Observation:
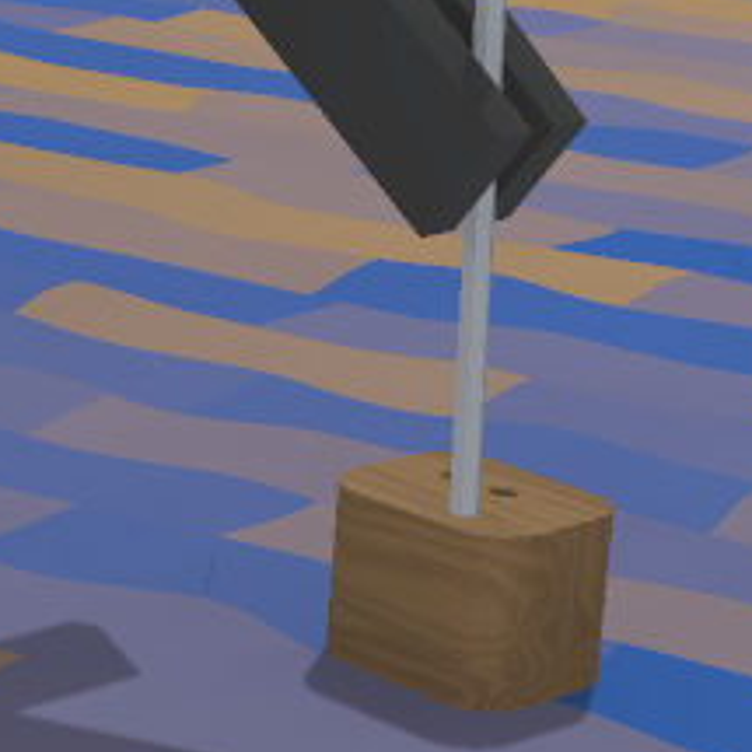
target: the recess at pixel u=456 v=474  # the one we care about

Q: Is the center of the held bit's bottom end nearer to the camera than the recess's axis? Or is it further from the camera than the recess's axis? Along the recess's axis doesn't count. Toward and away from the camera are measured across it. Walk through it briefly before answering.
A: Tip at (463, 514), recess at (456, 474)
Gap along the axis ≈ 8.6 mm
Pushed straight in, it lands at (458, 578)
Its miss has a component of 103.1 px nearer to the camera
Scale that way ≈ 2.38 px/mm
Offset = 103.1 / 2.38 = 43.3 mm
Answer: nearer
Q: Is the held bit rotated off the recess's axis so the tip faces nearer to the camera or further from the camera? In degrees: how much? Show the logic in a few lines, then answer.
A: Tip at (463, 514)
50 mm back along its center line: (484, 120)
If it were straight, that would be at (497, 125)
The difference has a component of 4.2 px further from the camera
At about 1.77 px/mm, that's 4.2 / 1.77 = 2.4 mm
Its tail end leans asin(2.4 / 50) = 3° that way, so its tip points nearer to the camera
Answer: nearer, 3°
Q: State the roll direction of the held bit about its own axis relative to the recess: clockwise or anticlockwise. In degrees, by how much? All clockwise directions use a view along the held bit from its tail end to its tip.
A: Hard to tell from this view: somewhere between 20° clockwise and 33° anticlockwise. I'd look again from closer, or from another side.
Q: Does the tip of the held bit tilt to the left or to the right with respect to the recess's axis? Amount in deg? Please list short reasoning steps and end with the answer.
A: Tip at (463, 514)
50 mm back along its center line: (484, 120)
If it were straight, that would be at (497, 125)
The difference has a component of 13.2 px to the left
At about 8.32 px/mm, that's 13.2 / 8.32 = 1.6 mm
Its tail end leans asin(1.6 / 50) = 2° that way, so its tip points to the right
Answer: right, 2°
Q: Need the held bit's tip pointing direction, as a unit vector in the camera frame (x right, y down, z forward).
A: [0.00, 0.96, 0.28]
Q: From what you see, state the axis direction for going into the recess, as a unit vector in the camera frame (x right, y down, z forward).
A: [-0.02, 0.94, 0.33]
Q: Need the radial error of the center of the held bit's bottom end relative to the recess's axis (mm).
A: 43.3 mm
